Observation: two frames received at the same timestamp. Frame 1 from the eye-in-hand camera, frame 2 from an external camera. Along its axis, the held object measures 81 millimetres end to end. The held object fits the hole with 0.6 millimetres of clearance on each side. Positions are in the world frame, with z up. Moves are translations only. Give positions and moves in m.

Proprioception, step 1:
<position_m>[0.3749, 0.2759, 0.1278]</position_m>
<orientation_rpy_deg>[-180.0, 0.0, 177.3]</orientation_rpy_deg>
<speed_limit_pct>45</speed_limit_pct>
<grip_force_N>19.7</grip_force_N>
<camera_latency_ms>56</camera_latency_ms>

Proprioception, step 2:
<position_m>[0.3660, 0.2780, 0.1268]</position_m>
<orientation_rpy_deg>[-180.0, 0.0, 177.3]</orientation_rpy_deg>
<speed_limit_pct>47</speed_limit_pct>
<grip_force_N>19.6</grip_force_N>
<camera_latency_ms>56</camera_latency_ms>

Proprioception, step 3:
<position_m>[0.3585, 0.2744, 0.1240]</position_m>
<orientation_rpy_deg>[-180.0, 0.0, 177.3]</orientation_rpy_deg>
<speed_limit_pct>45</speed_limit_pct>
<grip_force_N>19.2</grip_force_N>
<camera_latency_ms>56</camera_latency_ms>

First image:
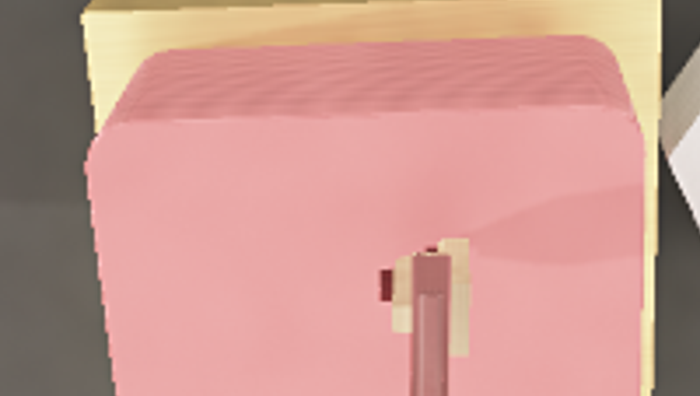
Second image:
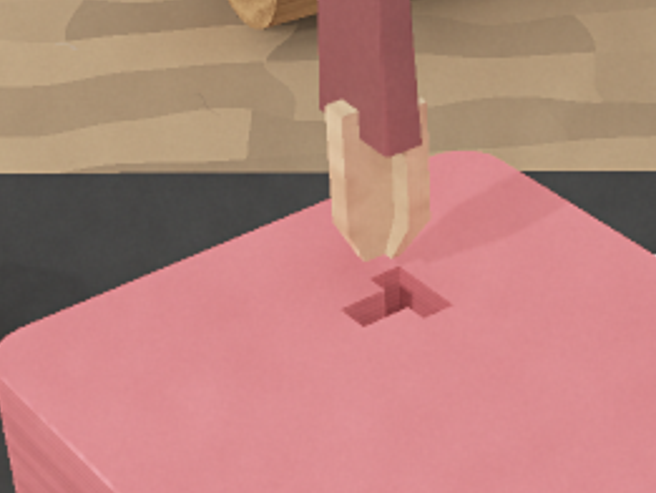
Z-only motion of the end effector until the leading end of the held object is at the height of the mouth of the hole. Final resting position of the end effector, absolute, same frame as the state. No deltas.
[0.3585, 0.2744, 0.1211]
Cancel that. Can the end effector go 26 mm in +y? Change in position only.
[0.0000, 0.0260, 0.0000]
